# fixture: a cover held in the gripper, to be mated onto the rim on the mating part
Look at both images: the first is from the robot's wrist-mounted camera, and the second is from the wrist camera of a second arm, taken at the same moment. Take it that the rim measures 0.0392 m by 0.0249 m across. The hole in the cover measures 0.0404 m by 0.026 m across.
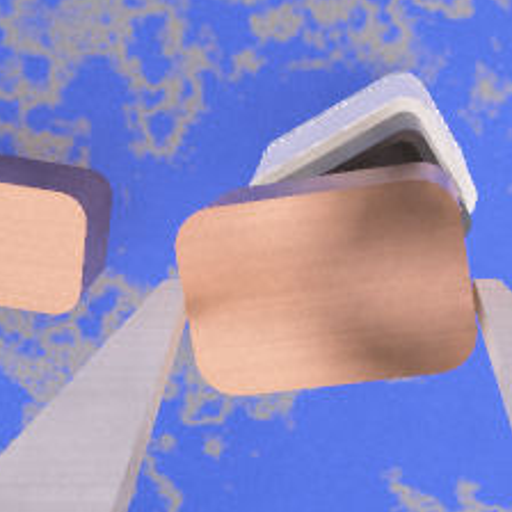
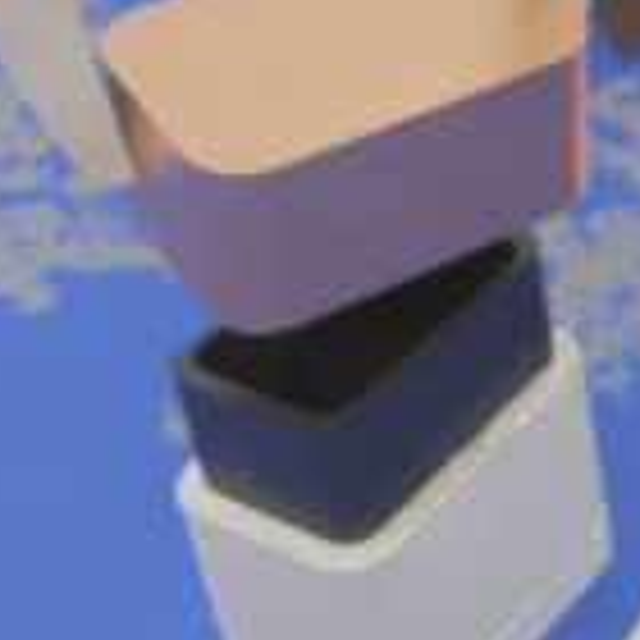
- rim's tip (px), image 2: (360, 301)
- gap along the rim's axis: 13.2 mm
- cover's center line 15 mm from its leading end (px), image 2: (353, 85)
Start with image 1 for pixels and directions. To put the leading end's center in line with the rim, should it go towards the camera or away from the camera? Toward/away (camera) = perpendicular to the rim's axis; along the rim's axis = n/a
towards
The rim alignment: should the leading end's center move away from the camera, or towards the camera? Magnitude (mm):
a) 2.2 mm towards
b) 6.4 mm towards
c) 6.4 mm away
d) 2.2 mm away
a
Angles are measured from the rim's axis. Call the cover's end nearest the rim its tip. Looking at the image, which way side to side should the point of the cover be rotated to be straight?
Left
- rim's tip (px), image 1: (358, 225)
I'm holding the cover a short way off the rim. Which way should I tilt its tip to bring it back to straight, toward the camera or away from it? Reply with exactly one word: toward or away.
toward
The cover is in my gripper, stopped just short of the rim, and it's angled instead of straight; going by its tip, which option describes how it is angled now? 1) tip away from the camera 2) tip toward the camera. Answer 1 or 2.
1
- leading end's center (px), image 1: (339, 259)
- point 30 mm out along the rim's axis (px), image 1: (355, 284)
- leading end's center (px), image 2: (362, 190)
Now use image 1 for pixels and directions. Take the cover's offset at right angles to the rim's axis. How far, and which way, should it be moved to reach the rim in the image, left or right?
3.1 mm right
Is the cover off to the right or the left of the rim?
It's off to the left.
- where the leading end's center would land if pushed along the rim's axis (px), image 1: (341, 235)
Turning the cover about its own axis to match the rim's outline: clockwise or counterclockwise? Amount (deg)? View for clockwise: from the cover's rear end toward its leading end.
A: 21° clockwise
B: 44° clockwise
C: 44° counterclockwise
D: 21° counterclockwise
D
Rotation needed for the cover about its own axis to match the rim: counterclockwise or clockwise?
counterclockwise
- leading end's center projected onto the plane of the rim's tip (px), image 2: (382, 282)
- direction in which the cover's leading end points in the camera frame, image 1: [0.12, -0.15, 0.98]
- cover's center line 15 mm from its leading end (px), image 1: (329, 279)
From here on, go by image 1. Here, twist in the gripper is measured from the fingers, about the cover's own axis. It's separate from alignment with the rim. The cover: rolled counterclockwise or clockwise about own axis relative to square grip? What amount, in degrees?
9° counterclockwise
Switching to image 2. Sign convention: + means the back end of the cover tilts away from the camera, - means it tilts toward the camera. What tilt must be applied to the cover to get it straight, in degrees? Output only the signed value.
+7
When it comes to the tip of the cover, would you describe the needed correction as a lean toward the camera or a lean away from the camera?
Toward
